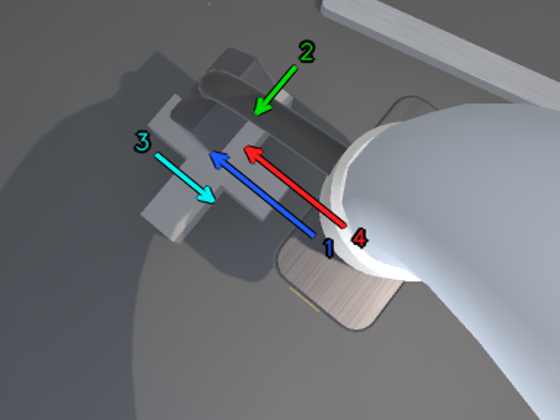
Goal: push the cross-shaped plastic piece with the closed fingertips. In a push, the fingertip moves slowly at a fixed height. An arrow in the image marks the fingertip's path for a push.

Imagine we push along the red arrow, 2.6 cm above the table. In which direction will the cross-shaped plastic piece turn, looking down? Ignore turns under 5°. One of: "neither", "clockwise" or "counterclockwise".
counterclockwise
